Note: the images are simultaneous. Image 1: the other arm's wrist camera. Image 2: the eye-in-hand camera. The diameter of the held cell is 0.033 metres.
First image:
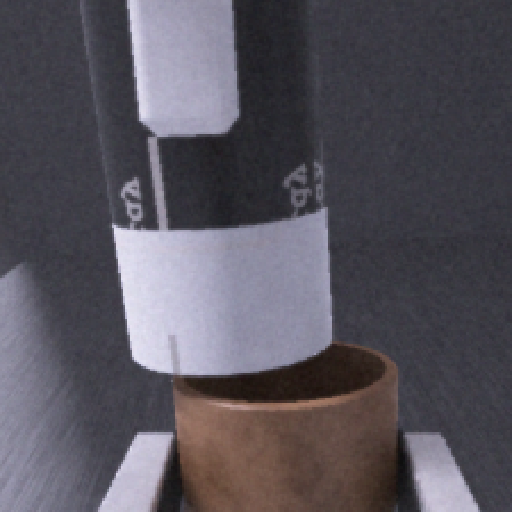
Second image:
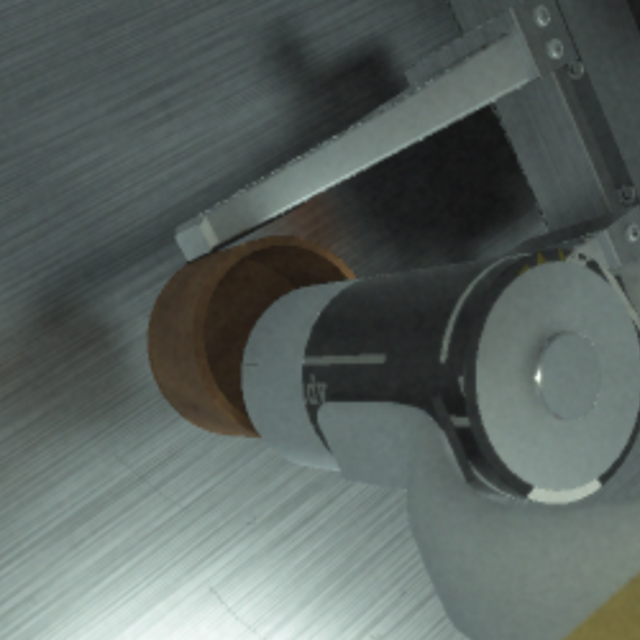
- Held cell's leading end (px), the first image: (233, 344)
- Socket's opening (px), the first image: (284, 368)
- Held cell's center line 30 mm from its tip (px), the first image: (214, 154)
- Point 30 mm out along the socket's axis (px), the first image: (276, 182)
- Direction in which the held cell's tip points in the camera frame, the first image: [0.07, 0.92, 0.37]
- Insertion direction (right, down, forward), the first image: [0.04, 0.93, 0.36]
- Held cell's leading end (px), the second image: (322, 376)
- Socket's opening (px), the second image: (290, 337)
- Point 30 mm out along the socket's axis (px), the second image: (377, 327)
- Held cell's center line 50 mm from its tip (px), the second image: (507, 376)
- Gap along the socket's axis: 0.005 m
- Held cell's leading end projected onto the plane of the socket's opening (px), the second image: (310, 377)
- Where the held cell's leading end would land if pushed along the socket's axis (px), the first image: (234, 371)
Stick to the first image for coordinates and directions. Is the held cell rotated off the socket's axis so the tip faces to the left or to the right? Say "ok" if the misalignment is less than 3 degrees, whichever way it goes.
ok
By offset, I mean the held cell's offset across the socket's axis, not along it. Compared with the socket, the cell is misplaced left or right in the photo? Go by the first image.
Left
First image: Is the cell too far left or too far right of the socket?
left
